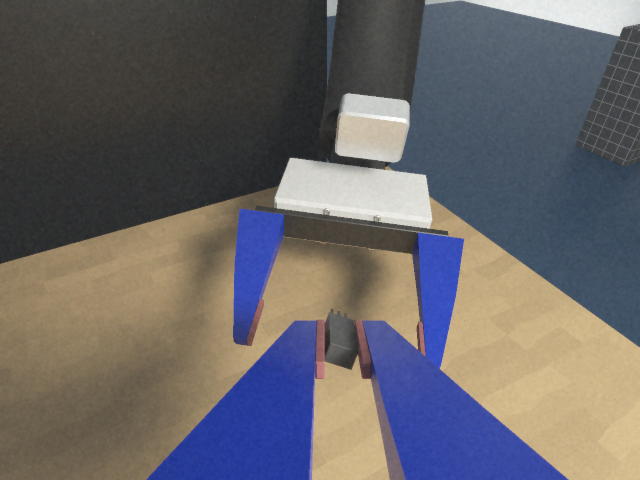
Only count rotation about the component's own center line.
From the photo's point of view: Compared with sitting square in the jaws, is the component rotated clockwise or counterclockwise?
clockwise

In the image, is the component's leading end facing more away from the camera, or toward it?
away
